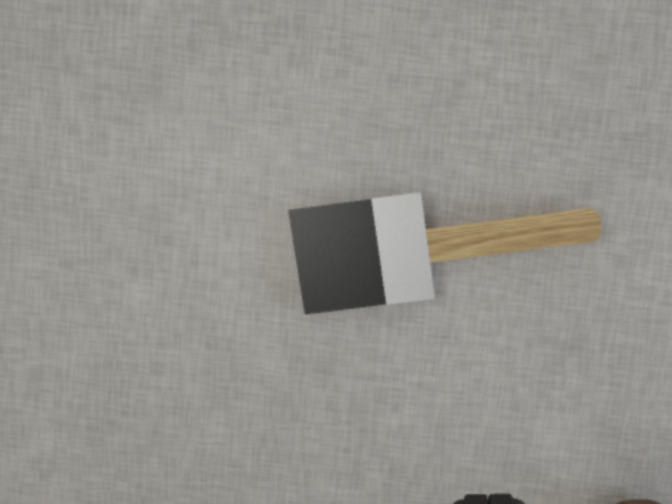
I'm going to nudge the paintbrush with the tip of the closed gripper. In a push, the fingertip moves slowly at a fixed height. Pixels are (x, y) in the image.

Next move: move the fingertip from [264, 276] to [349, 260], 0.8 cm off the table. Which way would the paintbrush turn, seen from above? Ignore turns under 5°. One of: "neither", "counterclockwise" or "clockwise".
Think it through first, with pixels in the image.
In the image, it goes mostly right.
The center of mass is at [414, 247].
The push's line passes through the center of mass.
Pushing right, through the center of mass, slides it with almost no turn.
Answer: neither
